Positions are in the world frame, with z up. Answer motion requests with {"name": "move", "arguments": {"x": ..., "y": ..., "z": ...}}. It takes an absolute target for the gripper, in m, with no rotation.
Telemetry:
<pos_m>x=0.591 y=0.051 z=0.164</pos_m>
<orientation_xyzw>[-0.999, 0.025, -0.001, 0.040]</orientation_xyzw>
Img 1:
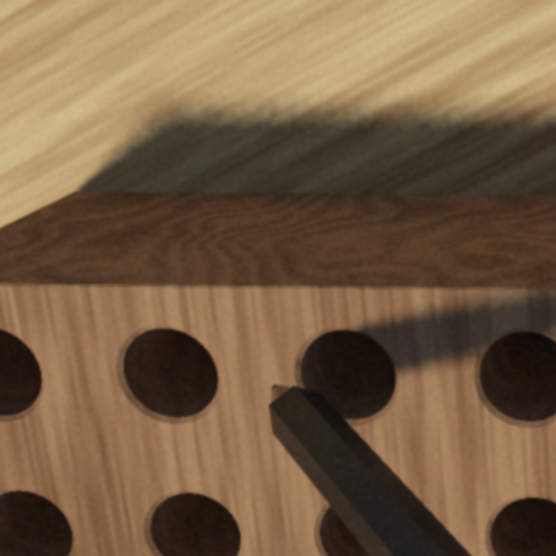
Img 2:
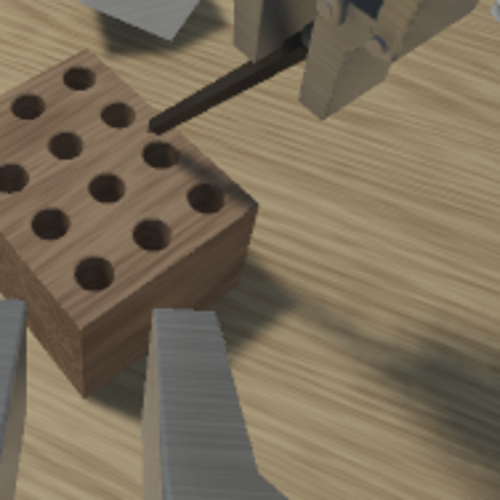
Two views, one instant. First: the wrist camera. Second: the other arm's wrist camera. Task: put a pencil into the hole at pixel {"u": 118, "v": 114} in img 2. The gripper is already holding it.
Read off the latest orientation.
[-0.999, 0.025, -0.001, 0.040]
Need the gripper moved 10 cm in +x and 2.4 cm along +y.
{"name": "move", "arguments": {"x": 0.691, "y": 0.075, "z": 0.164}}
